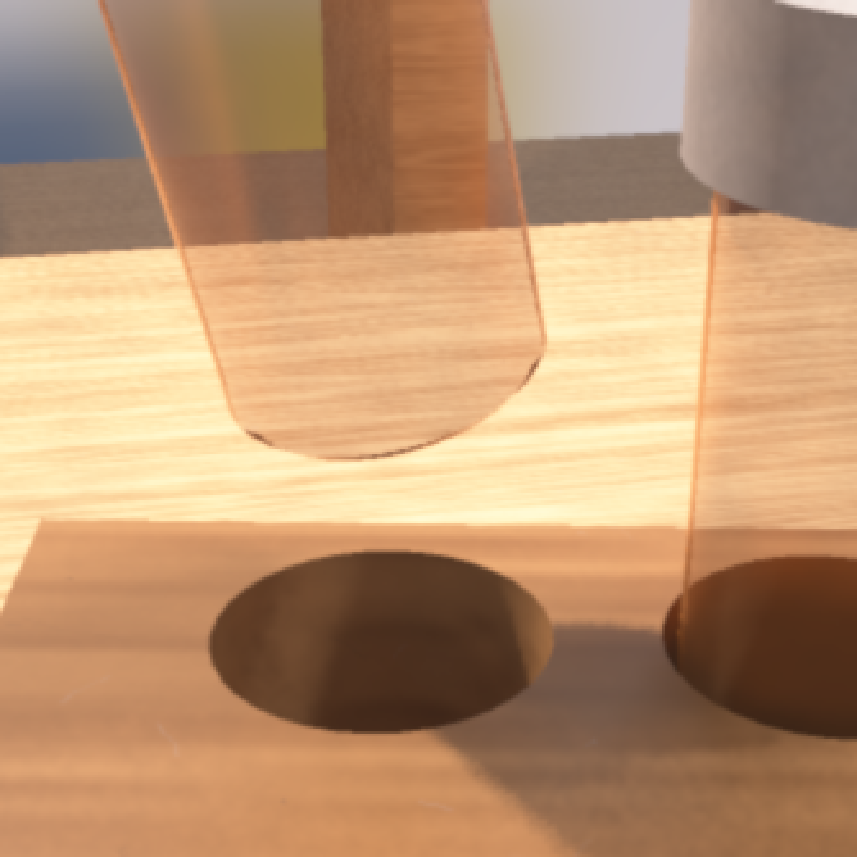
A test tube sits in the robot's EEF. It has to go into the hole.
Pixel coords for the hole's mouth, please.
[381, 635]
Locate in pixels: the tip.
[388, 374]
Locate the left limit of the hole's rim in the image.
[209, 640]
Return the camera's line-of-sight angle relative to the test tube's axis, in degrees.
60 degrees
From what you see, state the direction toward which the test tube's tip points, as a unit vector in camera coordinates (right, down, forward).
[0.17, 0.71, 0.68]
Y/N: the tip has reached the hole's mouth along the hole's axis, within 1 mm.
no
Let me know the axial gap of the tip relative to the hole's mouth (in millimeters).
16.6 mm
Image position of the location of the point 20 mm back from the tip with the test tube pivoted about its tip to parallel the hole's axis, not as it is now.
[378, 50]
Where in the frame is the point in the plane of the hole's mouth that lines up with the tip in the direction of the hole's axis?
[395, 598]
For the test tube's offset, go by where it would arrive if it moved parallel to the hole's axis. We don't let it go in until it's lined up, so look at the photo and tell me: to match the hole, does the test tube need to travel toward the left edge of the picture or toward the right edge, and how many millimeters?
Toward the left edge, 1.0 mm
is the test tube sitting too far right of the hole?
yes
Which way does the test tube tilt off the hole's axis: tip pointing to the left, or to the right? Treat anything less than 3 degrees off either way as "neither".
right
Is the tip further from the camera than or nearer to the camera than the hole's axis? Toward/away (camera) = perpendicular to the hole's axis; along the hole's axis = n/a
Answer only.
further
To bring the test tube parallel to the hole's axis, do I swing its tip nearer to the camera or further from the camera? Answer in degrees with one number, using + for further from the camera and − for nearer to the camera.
-7
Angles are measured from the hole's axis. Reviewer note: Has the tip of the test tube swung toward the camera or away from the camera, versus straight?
The tip has swung 7° away from the camera.
